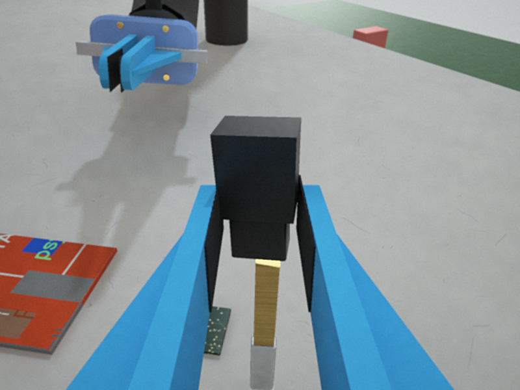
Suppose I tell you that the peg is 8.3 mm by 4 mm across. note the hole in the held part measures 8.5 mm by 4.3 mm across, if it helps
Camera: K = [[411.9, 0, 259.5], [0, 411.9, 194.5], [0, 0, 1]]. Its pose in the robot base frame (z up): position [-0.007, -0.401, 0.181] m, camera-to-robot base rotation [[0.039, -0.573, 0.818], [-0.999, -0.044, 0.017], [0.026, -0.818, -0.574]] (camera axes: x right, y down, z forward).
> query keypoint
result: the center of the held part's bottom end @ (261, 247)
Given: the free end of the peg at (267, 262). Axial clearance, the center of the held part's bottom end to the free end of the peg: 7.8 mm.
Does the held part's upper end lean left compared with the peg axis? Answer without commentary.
Yes
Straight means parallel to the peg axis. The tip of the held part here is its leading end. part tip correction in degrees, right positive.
-3
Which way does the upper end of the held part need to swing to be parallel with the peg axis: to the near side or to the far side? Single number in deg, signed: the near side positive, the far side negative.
7
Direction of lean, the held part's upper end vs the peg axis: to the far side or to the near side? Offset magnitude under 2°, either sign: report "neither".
Far side
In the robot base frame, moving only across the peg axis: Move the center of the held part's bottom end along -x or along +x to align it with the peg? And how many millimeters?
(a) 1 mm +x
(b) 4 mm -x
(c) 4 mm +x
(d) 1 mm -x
a
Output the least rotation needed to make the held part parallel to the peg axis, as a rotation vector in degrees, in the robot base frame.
[3, -7, 0]
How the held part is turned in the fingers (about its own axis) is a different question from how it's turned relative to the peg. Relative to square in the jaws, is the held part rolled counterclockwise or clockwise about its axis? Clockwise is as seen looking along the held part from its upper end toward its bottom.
Clockwise
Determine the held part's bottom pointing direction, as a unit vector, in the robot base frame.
[-0.12, -0.06, -0.99]
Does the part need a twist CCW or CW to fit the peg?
It needs a 7° twist CCW.
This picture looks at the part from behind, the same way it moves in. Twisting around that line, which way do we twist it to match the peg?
Counterclockwise.
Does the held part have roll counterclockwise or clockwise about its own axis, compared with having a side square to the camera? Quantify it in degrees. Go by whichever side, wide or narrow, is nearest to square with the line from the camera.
Clockwise, 10°
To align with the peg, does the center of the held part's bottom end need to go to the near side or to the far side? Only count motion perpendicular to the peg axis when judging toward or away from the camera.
Far side
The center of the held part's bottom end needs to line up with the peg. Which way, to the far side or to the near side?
Far side
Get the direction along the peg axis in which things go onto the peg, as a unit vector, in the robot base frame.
[0.00, 0.00, -1.00]
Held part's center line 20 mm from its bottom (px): (259, 193)
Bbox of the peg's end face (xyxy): [255, 258, 280, 267]
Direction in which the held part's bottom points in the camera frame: [0.03, 0.88, 0.47]
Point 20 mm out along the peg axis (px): (270, 216)
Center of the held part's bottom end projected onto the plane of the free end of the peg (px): (260, 265)
